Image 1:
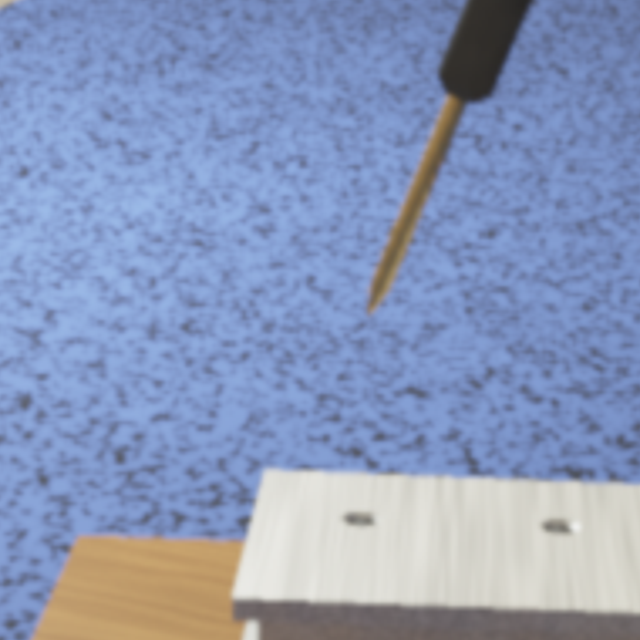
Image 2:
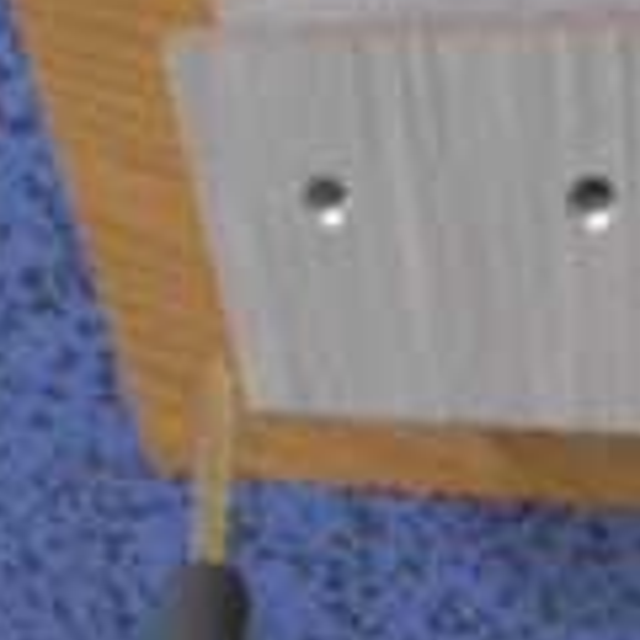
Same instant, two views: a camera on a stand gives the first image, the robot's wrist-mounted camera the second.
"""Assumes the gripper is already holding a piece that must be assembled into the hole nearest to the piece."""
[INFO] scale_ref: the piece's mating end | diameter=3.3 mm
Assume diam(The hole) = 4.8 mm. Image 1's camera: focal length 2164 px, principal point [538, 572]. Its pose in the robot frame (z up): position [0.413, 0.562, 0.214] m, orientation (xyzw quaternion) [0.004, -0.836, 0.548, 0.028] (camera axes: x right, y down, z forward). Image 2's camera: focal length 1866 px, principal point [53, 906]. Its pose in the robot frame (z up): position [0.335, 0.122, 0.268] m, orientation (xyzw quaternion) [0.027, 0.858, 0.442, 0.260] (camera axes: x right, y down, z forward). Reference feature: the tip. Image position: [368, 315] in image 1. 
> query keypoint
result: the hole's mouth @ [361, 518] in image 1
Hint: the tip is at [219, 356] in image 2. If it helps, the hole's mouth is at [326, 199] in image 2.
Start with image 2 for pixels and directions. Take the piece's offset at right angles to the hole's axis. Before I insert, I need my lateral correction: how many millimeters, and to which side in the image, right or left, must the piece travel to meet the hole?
1 mm, right
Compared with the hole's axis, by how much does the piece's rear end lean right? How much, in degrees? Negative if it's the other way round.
16
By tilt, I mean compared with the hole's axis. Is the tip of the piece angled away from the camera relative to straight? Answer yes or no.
yes
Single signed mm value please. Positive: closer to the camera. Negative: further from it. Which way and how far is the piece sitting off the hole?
2
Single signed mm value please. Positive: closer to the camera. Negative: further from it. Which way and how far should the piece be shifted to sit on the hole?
-2
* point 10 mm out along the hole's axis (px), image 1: [362, 459]
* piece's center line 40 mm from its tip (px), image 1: [468, 73]
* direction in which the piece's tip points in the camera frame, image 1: [-0.40, 0.85, 0.35]
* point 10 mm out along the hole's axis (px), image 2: [295, 250]
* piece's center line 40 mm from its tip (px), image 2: [203, 608]
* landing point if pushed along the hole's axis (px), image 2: [325, 180]
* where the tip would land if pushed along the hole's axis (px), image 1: [364, 513]
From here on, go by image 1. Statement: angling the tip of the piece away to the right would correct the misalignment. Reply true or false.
true
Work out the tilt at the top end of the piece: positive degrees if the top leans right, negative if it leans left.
+20°
